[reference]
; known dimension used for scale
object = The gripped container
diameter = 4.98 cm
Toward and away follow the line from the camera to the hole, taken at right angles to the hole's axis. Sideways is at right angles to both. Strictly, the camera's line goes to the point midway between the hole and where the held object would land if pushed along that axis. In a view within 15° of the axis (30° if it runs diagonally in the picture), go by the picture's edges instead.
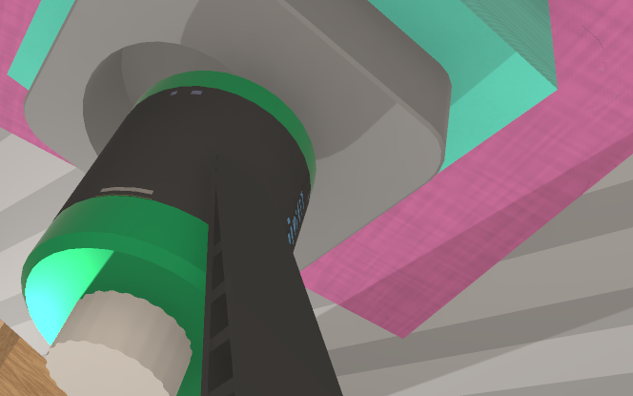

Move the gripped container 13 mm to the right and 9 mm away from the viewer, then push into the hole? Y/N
No. That move goes the wrong way. Move the gripped container 13 mm to the left and 9 mm away from the viewer. Then guide it straight in.
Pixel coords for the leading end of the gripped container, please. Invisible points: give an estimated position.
[220, 156]
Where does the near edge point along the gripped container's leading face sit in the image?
[260, 88]
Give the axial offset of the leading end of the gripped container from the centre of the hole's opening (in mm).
9 mm
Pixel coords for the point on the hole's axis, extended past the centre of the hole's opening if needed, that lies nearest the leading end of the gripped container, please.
[162, 154]
